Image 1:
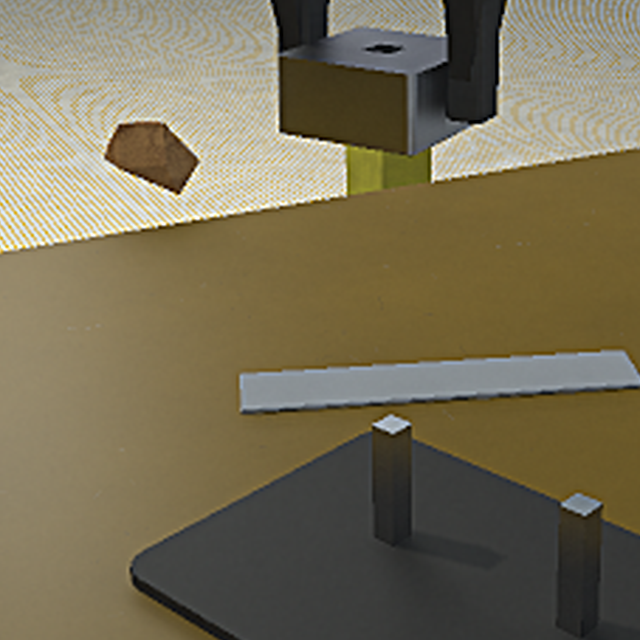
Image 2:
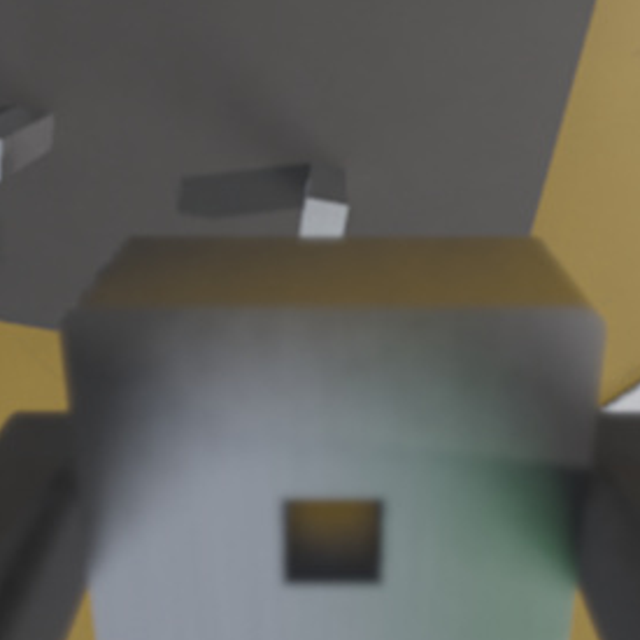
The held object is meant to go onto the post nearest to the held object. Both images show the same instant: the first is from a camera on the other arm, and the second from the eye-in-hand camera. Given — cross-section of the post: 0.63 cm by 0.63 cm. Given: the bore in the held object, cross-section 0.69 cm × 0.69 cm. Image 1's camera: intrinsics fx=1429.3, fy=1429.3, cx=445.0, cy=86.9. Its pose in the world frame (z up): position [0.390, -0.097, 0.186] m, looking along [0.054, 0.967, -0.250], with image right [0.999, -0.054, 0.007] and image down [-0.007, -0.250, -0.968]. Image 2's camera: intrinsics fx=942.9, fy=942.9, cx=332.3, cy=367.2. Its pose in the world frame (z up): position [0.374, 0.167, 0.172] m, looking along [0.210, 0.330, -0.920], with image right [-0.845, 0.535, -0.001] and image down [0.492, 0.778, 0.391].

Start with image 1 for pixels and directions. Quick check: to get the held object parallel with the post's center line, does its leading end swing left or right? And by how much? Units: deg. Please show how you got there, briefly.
Leading end at (385, 125)
10 mm back along its center line: (385, 80)
If it were straight, that would be at (385, 80)
The difference has a component of 0.0 px left
At about 4.73 px/mm, that's 0.0 / 4.73 = 0.0 mm
Its tail end leans asin(0.0 / 10) = 0° that way
=> 0 degrees
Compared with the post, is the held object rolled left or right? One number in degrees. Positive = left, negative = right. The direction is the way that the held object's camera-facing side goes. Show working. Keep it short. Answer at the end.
Across its leading end, its midline runs from (320, 114) to (453, 136)
Matched to the post, that would run from (329, 111) to (444, 140)
So it's rolled about 11° right
=> -11
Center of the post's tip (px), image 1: (392, 424)
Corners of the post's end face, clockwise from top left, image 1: (372, 424), (391, 414), (411, 423), (393, 433)
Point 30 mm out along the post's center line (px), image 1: (391, 300)
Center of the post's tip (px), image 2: (323, 222)
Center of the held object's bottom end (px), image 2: (332, 429)
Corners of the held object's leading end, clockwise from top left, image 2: (115, 234), (550, 234), (517, 594), (148, 594)
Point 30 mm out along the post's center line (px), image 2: (321, 283)
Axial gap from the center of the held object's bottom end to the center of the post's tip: 69.8 mm
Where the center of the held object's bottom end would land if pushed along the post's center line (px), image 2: (333, 221)
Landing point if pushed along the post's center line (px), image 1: (386, 422)
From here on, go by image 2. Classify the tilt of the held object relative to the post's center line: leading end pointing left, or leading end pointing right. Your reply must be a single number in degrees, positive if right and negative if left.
0
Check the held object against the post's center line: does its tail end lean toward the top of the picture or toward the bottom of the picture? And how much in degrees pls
0 degrees
